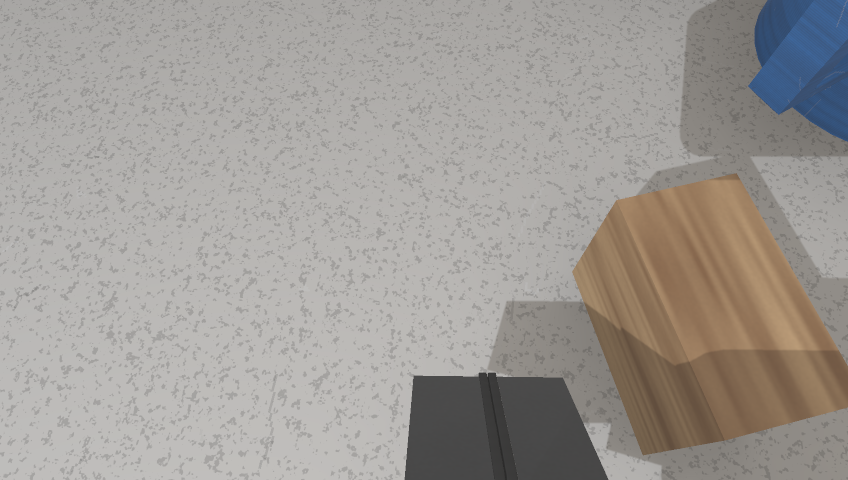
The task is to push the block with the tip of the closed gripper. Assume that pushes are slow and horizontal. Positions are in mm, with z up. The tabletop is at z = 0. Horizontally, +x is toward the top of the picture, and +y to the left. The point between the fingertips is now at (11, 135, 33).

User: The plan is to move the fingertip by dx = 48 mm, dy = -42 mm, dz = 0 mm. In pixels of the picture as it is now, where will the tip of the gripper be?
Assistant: (654, 193)

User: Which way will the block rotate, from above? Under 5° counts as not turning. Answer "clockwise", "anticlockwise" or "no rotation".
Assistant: clockwise
